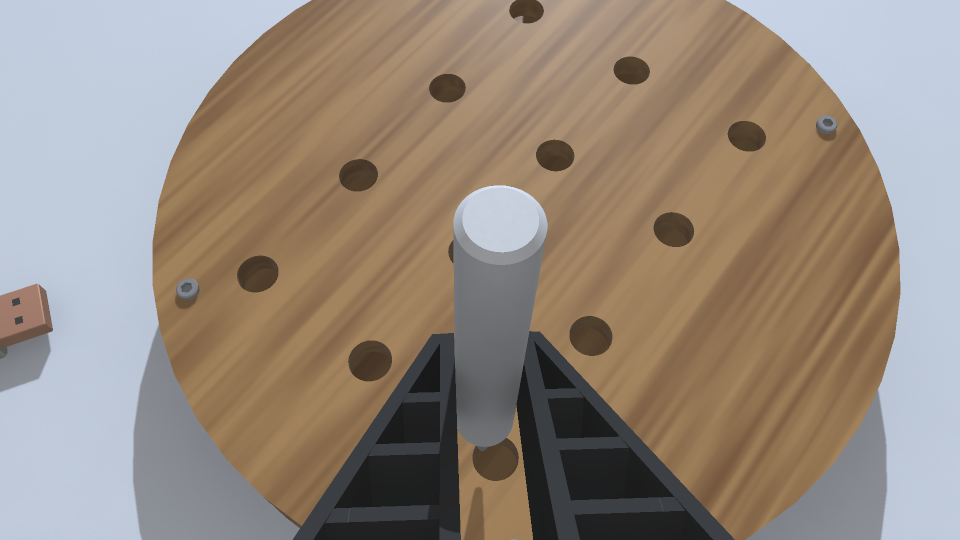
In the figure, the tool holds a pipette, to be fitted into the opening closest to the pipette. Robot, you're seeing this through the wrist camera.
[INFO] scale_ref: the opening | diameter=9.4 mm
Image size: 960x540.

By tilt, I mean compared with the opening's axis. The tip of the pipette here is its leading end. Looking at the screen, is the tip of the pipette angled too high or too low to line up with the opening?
Too low
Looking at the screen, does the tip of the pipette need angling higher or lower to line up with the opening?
Higher
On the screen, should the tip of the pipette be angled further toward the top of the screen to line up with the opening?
Yes
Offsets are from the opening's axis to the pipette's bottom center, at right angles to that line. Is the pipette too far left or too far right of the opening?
left
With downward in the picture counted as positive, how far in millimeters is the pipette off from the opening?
-1 mm
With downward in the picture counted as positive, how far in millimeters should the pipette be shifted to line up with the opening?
+1 mm
